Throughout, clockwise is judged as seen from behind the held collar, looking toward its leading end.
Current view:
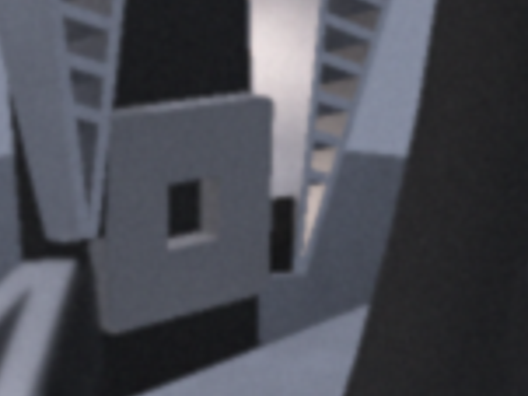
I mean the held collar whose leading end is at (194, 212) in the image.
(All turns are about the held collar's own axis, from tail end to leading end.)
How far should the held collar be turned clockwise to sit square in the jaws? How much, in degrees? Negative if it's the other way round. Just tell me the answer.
-18
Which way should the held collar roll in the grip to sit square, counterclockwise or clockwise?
Counterclockwise
